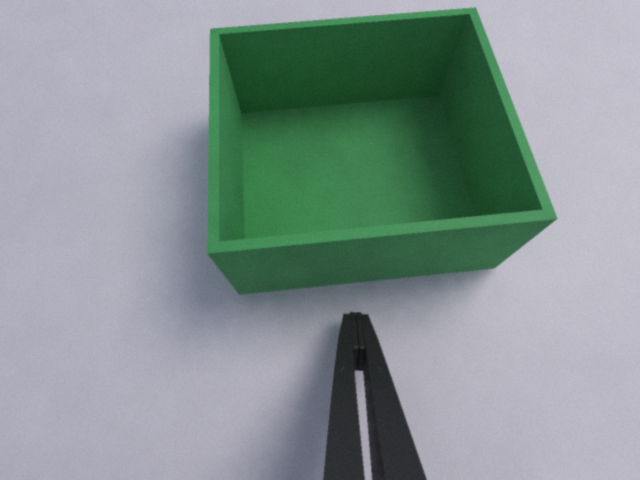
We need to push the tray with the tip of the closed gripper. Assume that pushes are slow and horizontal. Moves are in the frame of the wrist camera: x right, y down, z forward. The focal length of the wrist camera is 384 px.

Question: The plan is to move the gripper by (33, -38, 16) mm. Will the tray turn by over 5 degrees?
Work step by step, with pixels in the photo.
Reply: The push goes from (354, 322) to (421, 236).
In the photo, it goes mostly up.
The center of mass is at (355, 160). Projected to the push's height, it's at (353, 176).
The push's line passes right of the center of mass.
Pushing up, right of the center of mass, turns it counterclockwise.
Answer: Yes.

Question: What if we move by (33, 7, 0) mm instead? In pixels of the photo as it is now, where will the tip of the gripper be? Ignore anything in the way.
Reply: (431, 338)

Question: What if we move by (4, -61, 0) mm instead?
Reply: (363, 182)

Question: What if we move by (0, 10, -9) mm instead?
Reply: (356, 350)
